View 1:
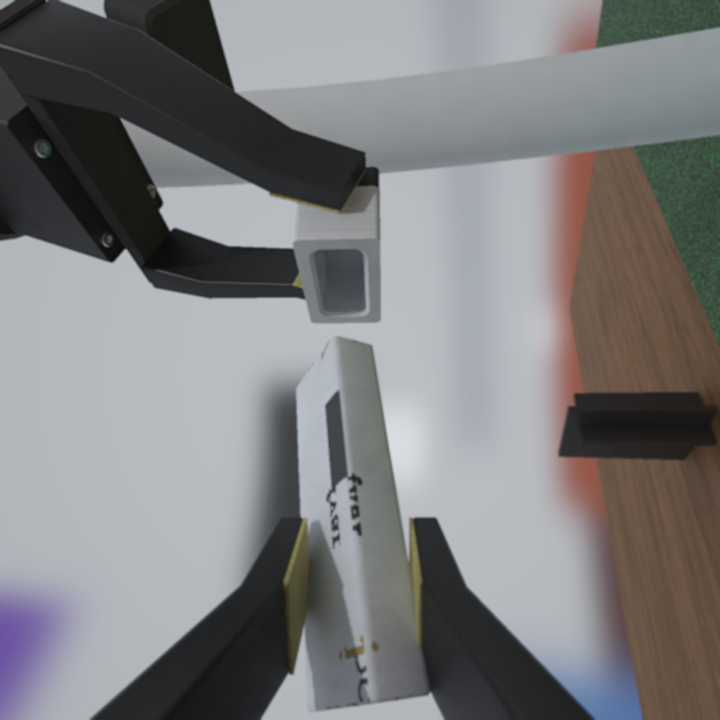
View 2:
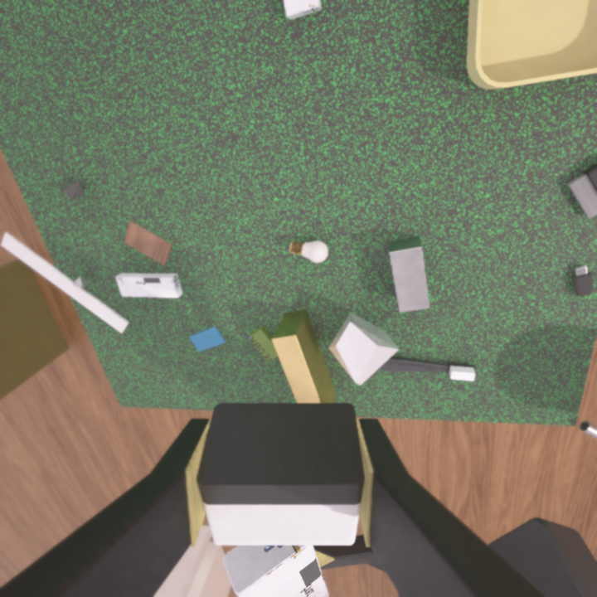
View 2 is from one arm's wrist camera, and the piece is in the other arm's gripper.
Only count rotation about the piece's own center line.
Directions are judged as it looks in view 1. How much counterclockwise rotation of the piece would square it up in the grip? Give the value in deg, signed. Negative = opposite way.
30
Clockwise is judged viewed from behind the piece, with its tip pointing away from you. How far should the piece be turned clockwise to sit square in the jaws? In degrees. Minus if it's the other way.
-30
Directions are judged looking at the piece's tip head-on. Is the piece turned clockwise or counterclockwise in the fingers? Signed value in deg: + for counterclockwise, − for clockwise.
30
